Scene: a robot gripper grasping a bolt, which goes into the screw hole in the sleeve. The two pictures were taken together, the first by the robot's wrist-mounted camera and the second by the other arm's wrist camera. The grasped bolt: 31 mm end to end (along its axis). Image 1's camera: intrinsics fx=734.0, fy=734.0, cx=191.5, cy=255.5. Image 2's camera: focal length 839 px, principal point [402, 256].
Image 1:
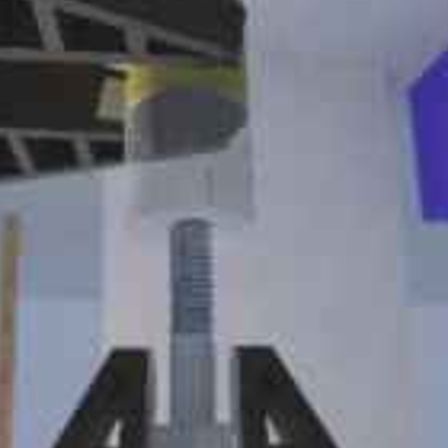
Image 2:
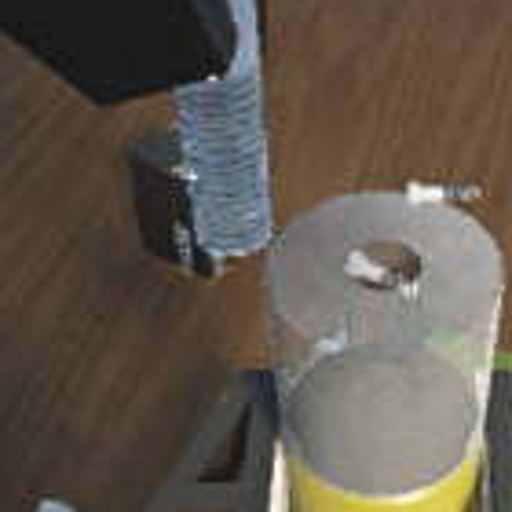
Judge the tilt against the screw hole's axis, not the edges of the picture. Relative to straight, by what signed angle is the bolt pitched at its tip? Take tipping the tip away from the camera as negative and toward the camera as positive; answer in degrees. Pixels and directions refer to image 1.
+2°

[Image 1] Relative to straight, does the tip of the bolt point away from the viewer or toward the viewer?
toward

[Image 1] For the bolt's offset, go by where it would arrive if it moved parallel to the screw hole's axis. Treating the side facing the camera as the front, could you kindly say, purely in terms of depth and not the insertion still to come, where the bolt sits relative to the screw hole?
In front of it

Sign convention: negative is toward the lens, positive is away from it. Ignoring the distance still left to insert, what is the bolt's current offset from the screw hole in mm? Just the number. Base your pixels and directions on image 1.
-12
